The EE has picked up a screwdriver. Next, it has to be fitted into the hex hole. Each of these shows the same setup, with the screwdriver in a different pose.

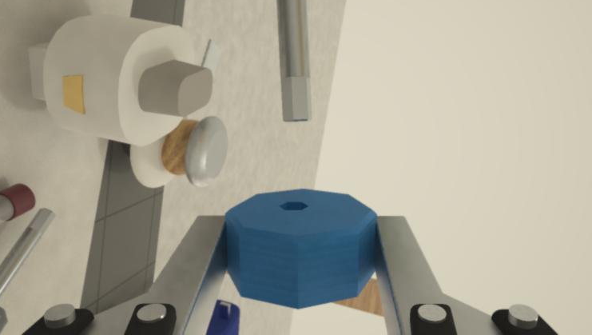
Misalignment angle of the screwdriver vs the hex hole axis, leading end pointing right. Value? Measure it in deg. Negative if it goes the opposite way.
3
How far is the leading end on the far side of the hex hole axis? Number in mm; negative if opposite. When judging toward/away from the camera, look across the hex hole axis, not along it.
-3.1
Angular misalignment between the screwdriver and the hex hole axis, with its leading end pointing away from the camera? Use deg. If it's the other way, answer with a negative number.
-10
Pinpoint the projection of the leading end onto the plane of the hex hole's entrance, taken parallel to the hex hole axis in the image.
(298, 210)

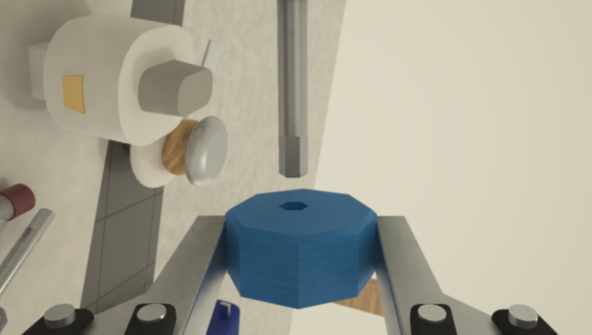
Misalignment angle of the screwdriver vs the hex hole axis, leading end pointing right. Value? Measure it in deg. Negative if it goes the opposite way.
0
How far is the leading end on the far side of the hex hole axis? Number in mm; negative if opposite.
-0.1
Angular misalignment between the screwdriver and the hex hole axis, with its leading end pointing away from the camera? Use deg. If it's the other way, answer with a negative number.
0
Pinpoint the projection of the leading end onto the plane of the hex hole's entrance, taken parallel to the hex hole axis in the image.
(293, 206)

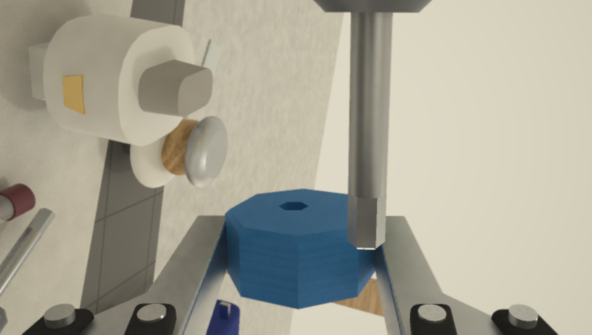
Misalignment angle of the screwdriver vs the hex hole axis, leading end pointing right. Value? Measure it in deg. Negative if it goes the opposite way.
0
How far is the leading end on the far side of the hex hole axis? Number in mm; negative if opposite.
-30.7
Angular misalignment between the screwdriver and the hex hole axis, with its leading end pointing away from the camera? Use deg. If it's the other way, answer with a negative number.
2
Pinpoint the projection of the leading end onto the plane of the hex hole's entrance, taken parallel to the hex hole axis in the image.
(365, 259)

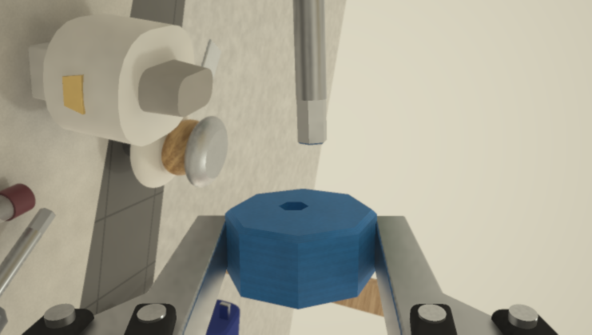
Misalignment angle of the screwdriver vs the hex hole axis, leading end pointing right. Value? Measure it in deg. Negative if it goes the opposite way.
2
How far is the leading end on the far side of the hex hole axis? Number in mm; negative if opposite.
-5.3
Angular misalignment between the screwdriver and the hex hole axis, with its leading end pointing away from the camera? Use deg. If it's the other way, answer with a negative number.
-1
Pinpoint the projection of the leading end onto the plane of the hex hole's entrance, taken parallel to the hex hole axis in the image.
(312, 213)

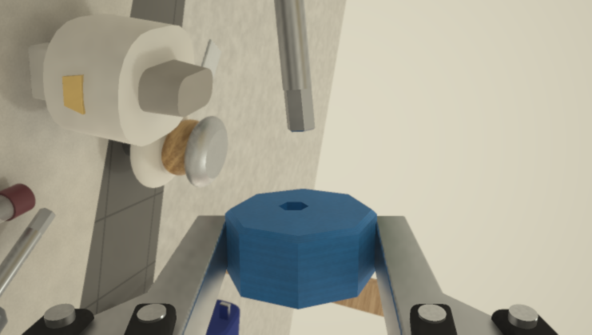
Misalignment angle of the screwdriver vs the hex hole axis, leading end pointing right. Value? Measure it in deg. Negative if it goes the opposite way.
5
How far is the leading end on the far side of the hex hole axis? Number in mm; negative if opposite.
1.9
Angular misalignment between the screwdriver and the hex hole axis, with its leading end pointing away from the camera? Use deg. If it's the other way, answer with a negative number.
-1
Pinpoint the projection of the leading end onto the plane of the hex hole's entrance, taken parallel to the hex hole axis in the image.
(301, 203)

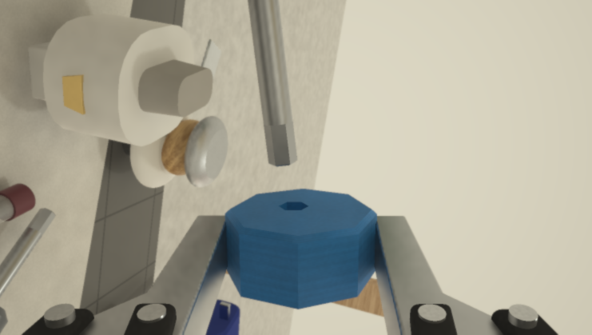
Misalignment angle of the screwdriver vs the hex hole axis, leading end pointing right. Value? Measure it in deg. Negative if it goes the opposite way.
6
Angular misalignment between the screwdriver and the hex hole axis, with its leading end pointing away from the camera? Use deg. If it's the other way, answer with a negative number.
1
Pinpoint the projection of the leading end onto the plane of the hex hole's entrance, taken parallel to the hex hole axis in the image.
(283, 206)

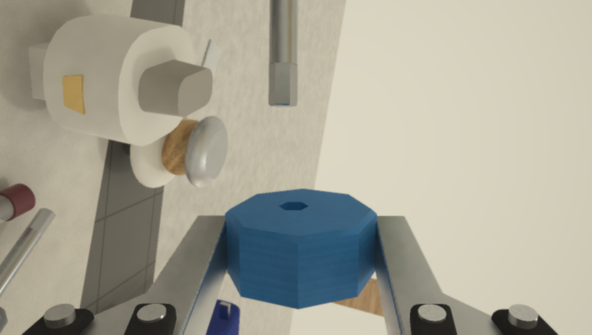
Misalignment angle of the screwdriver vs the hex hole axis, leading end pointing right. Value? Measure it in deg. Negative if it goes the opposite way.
-1
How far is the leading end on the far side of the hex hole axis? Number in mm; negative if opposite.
4.0
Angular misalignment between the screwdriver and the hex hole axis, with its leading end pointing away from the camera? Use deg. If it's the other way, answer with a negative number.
-12
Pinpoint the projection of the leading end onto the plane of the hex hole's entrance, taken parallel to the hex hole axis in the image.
(283, 201)

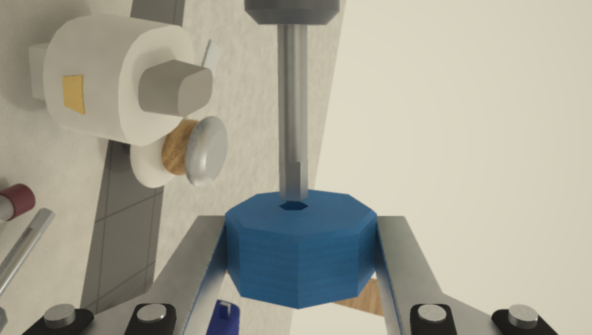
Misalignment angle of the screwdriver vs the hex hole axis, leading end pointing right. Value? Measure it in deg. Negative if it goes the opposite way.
0
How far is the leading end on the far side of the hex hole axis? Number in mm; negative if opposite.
0.0
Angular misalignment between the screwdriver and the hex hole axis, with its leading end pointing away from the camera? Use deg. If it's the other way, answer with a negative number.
0
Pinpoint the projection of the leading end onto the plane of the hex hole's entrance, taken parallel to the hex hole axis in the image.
(293, 206)
